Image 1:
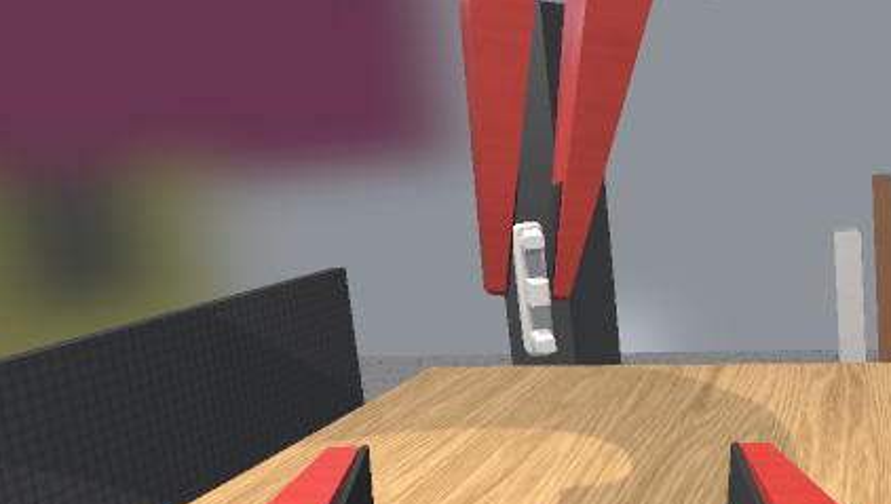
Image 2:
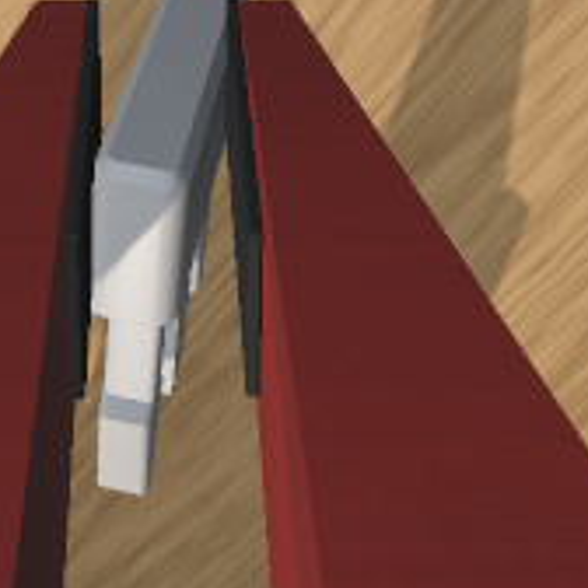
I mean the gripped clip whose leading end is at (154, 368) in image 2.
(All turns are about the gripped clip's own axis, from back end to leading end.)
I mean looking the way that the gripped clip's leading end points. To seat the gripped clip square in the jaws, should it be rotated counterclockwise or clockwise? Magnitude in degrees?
12° counterclockwise
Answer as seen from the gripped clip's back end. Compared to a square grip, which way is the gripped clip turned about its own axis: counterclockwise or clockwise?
Clockwise
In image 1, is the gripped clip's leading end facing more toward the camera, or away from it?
Toward
